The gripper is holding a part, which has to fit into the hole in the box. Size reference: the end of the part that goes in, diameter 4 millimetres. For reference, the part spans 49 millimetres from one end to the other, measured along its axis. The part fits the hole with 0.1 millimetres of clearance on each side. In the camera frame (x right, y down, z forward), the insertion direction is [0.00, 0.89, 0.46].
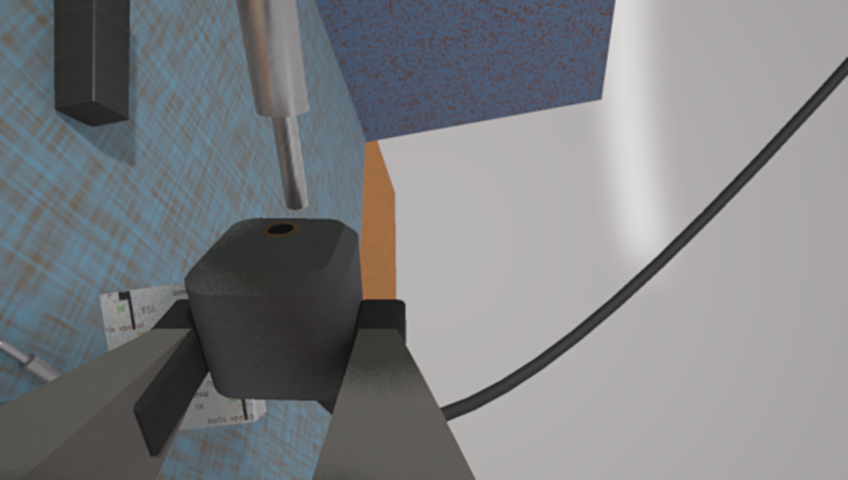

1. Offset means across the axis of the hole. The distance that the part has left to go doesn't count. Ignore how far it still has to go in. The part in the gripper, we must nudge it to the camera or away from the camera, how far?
To the camera, 8 mm.
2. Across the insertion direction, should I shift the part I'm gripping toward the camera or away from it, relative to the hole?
I should shift it toward the camera.
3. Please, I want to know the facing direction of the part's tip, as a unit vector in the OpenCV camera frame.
[-0.02, 0.85, 0.53]
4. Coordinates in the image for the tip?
(297, 207)
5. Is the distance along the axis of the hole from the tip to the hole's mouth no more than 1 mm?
yes
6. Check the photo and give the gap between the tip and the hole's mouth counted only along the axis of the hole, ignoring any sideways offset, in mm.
0
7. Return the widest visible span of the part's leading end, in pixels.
16
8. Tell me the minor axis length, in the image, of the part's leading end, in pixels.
7
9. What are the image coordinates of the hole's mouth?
(280, 229)
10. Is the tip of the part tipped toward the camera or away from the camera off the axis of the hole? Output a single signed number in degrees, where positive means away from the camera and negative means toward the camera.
4.6
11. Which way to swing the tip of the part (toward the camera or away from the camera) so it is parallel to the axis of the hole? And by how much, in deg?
4.6 degrees toward
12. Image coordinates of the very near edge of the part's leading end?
(298, 211)
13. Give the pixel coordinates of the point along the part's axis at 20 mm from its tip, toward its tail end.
(281, 97)
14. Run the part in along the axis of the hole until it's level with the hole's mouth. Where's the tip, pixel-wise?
(297, 208)
